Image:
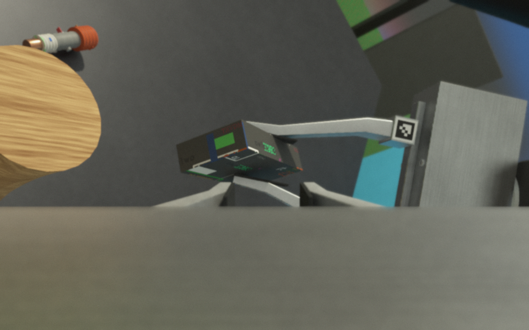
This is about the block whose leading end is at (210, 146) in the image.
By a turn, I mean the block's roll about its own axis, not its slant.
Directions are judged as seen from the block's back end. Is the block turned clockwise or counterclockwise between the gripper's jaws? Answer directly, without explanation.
Clockwise

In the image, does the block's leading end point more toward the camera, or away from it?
Toward

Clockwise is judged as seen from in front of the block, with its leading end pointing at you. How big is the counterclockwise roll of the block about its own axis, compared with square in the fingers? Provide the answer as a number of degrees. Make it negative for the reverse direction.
26

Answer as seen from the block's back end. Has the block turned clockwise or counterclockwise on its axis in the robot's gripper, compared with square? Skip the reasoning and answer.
Clockwise

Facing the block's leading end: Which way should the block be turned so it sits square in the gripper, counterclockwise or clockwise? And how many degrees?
26° clockwise
